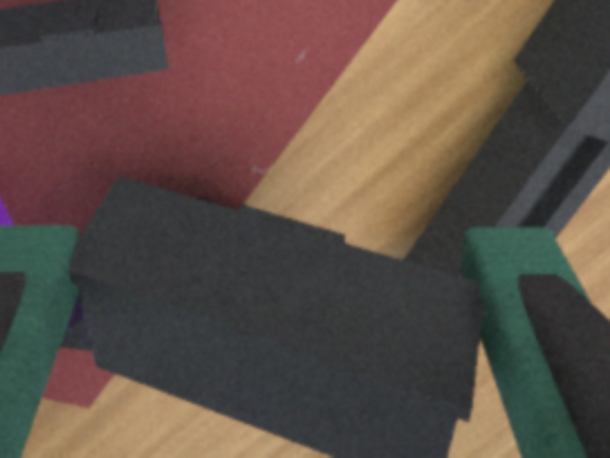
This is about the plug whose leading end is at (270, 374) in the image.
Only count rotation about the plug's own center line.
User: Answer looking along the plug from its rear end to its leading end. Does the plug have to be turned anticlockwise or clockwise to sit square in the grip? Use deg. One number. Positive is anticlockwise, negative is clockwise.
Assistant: 19
